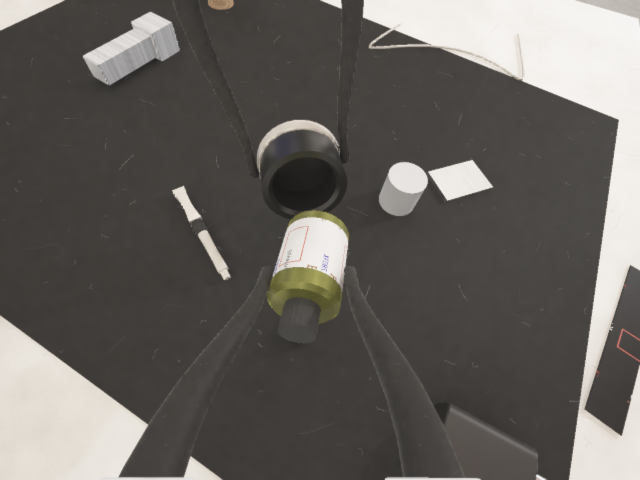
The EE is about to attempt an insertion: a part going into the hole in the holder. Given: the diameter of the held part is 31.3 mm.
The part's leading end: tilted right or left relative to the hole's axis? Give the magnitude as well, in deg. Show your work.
Leading end at (318, 231)
50 mm back along its center line: (300, 316)
If it were straight, that would be at (337, 316)
The difference has a component of 36.4 px left
At about 2.44 px/mm, that's 36.4 / 2.44 = 14.9 mm
Its tail end leans asin(14.9 / 50) = 17° that way, so its leading end points right
=> 17° right

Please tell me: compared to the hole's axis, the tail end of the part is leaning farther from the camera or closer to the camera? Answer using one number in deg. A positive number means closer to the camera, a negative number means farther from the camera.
+3

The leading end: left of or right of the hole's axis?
Right

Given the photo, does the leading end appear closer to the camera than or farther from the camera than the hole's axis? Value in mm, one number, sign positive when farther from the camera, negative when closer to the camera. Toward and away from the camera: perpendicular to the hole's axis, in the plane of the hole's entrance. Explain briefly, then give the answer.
Leading end at (318, 231), hole at (305, 188)
Gap along the axis ≈ 25.9 mm
Pushed straight in, it lands at (311, 199)
Its miss has a component of 11.3 px farther from the camera
Scale that way ≈ 1.4 px/mm
Offset = 11.3 / 1.4 = 8.1 mm
=> +8.1
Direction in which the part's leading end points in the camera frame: [0.14, -0.72, 0.68]
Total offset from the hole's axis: 8.3 mm
